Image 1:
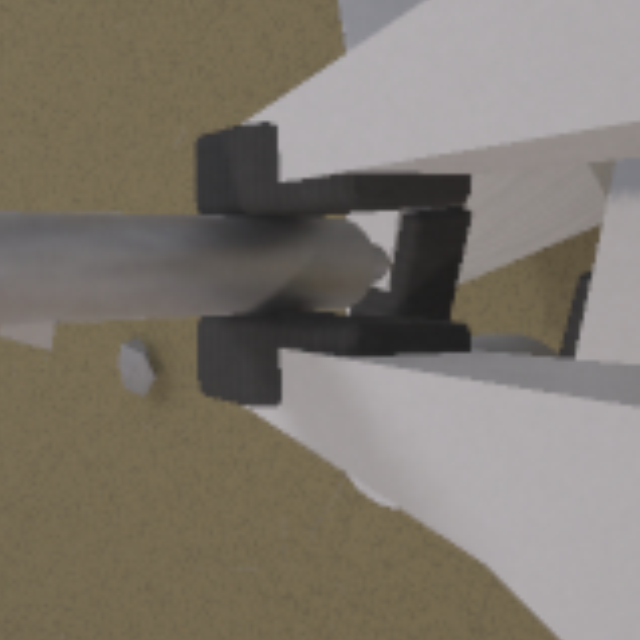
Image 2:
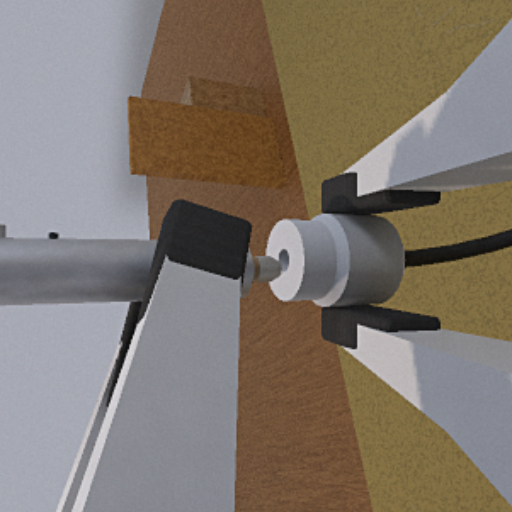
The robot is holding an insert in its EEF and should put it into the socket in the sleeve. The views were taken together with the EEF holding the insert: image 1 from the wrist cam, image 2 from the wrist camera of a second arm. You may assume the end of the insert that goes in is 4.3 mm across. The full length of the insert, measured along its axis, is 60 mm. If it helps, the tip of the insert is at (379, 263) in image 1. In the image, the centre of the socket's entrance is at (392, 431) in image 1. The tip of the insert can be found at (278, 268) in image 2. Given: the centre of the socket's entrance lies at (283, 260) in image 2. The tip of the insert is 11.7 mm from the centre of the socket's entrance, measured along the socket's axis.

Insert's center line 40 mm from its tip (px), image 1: (60, 267)
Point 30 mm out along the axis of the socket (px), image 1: (195, 460)
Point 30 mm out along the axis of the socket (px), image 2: (141, 260)
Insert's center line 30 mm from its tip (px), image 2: (84, 270)
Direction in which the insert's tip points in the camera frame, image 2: [0.94, 0.00, 0.35]
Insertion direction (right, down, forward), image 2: [0.94, 0.00, 0.35]
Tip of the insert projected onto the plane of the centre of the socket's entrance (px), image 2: (339, 268)
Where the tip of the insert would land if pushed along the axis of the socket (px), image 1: (450, 262)

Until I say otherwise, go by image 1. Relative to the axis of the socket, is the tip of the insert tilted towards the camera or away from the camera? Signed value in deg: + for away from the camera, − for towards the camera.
0

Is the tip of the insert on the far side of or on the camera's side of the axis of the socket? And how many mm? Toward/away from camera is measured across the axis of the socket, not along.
Camera's side, 10 mm

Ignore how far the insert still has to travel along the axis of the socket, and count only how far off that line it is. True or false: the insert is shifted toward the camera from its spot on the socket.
True

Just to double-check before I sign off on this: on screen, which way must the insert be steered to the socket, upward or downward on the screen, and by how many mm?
Downward, 18 mm

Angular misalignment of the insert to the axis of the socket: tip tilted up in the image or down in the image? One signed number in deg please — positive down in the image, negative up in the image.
0

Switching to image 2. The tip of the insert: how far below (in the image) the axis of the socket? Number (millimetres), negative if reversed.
+2

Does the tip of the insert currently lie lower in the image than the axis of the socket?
Yes

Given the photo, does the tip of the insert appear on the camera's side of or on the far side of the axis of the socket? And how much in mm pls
Camera's side, 20 mm
